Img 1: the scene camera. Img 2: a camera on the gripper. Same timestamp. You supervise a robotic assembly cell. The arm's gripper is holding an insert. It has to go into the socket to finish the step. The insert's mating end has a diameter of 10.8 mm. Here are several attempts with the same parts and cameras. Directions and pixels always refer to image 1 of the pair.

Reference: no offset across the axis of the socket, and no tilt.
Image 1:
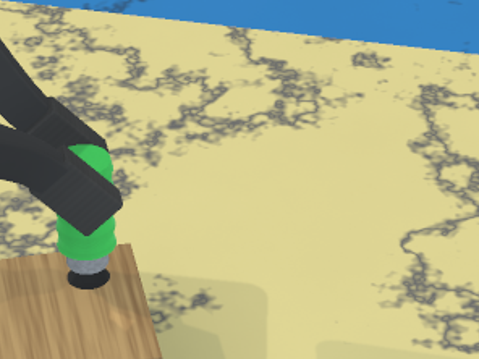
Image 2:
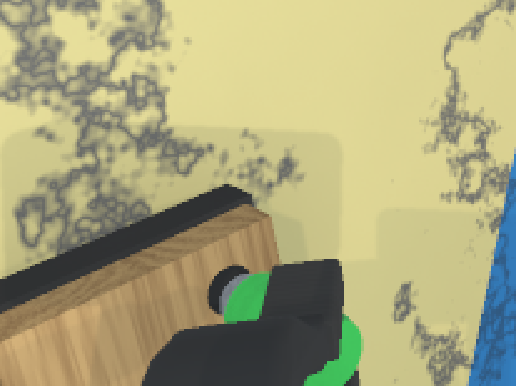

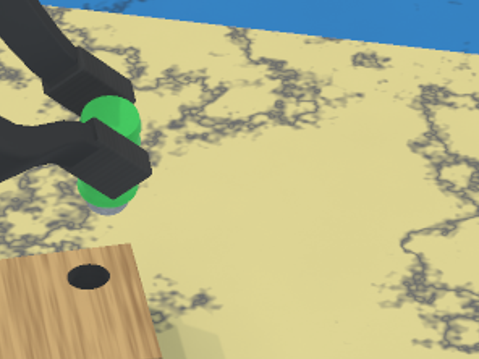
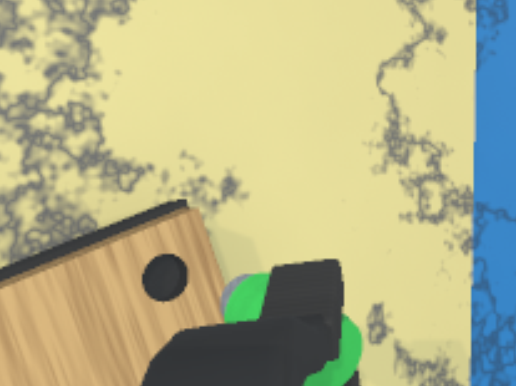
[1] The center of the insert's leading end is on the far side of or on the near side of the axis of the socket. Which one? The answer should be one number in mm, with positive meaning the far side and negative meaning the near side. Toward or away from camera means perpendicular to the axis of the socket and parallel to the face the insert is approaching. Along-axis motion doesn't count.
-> -4.5
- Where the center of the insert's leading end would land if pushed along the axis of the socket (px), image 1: [111, 286]

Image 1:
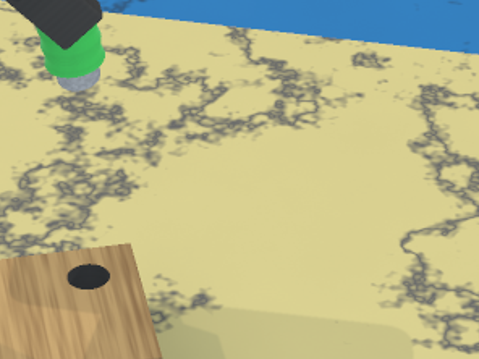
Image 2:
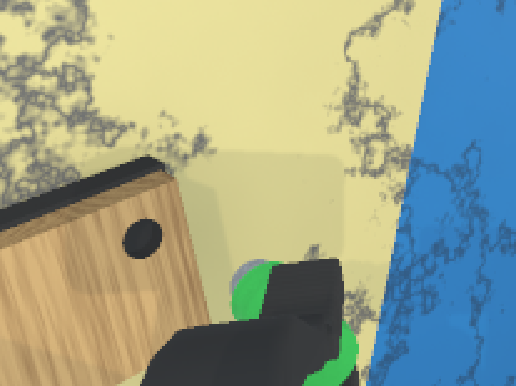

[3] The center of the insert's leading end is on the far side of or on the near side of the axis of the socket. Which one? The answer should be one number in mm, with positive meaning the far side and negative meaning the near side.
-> 7.4
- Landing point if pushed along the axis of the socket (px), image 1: [88, 259]

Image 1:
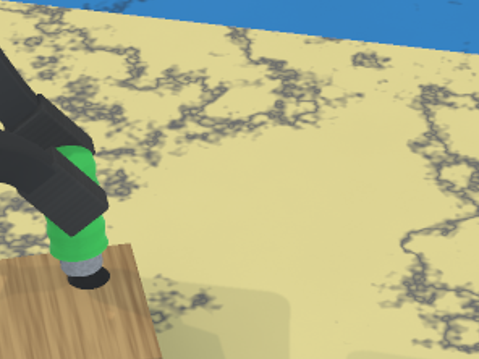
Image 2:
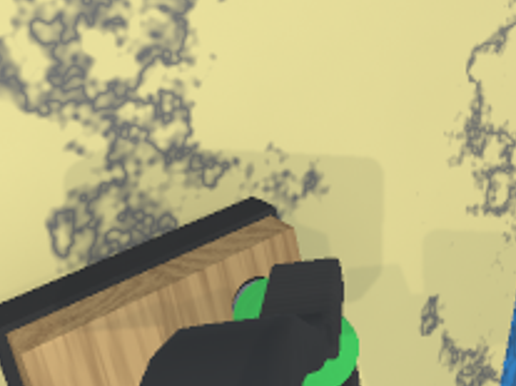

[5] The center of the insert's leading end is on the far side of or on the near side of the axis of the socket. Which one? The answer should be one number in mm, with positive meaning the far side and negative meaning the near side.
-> 0.8
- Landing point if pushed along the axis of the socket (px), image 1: [82, 275]
